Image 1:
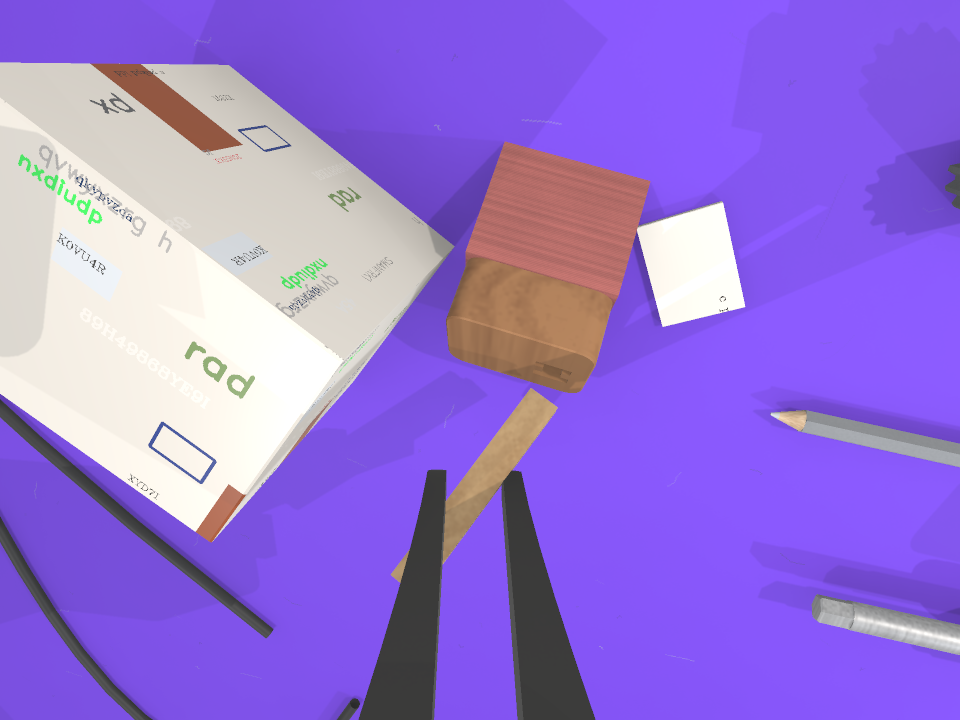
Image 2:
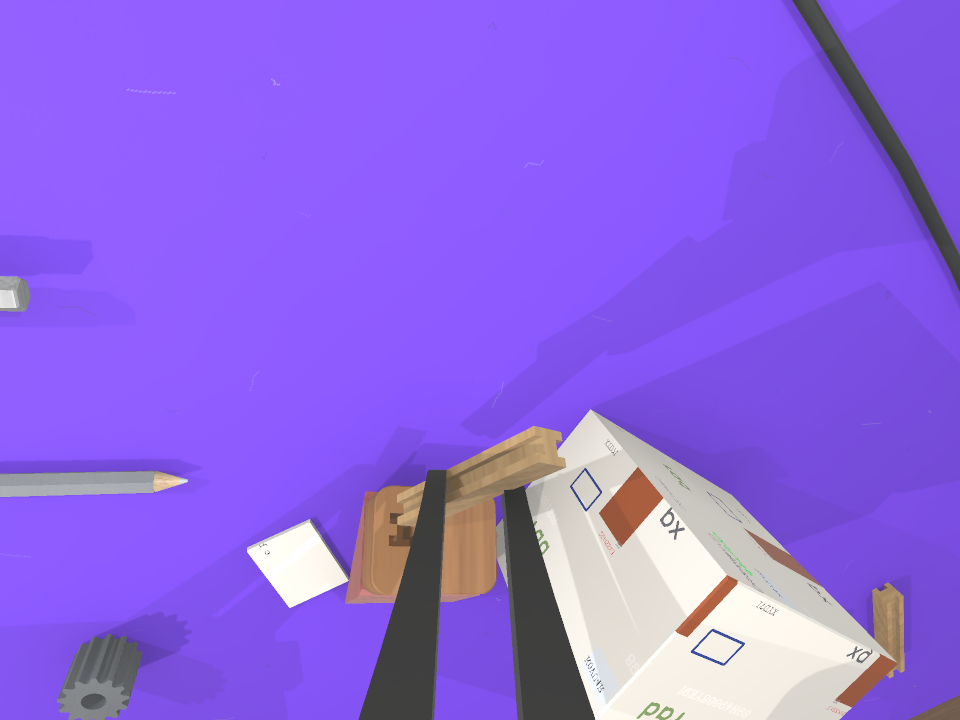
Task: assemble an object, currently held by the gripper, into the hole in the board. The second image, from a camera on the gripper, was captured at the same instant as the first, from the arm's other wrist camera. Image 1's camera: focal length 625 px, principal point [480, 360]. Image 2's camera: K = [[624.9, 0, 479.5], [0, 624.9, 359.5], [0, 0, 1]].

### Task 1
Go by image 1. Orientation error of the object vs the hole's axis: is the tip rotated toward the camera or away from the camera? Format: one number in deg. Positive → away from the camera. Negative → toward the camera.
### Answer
-9
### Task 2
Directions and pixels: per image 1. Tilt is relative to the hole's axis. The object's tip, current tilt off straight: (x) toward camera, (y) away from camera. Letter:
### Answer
x
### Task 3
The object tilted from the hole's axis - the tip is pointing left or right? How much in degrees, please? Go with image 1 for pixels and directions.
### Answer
right, 20°
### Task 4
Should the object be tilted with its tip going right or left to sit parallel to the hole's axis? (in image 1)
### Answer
left
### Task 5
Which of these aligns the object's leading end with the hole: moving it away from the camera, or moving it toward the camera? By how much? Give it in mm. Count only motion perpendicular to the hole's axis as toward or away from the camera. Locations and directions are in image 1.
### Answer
toward, 5 mm
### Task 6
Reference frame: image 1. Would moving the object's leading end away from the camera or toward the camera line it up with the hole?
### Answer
toward
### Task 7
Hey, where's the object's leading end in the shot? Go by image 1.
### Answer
[543, 399]
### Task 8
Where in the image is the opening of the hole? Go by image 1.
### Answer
[551, 372]
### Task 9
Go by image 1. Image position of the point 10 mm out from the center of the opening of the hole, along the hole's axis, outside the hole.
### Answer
[542, 404]
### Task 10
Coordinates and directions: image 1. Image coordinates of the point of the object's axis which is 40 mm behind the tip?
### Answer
[460, 510]
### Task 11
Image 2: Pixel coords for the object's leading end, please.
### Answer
[409, 511]
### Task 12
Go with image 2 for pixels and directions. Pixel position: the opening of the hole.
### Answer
[405, 529]
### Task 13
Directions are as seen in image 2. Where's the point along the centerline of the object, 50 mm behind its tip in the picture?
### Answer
[511, 464]
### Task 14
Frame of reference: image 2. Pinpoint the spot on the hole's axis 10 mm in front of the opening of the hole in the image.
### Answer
[412, 526]
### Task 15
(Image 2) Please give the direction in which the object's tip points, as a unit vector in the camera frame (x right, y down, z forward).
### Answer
[-0.62, 0.41, 0.67]
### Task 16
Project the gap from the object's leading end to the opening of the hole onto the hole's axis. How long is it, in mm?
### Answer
7 mm
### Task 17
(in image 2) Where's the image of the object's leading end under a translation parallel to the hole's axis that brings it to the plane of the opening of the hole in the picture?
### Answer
[405, 513]
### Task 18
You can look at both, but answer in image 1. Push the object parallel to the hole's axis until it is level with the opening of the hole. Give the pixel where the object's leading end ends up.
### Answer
[550, 378]
